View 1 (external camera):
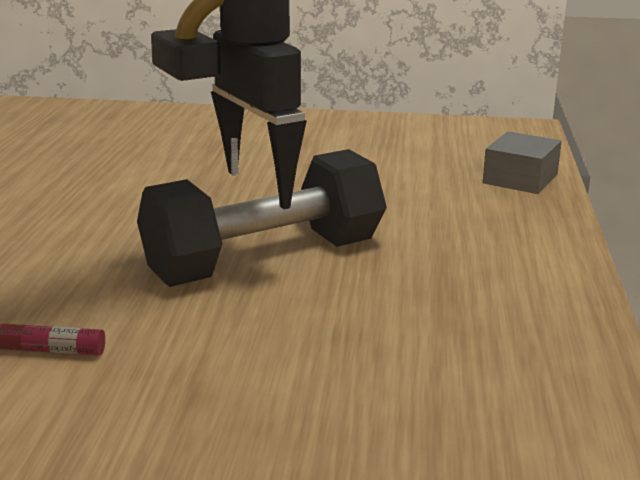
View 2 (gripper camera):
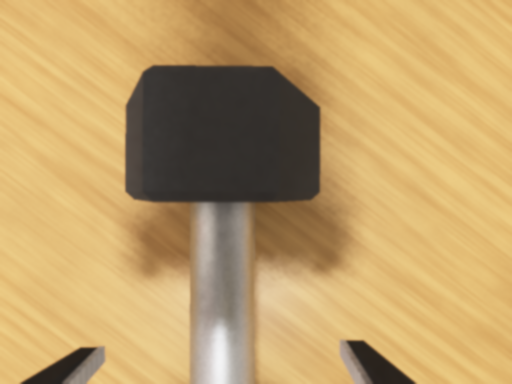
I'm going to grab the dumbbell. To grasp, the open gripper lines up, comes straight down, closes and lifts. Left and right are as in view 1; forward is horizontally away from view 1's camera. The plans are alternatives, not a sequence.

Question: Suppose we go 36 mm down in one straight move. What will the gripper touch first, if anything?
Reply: Nothing

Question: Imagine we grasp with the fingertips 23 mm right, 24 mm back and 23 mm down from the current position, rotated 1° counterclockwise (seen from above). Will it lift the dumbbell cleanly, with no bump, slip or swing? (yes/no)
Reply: no

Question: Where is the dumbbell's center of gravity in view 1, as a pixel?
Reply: [264, 214]

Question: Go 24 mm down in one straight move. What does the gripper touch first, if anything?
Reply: Nothing
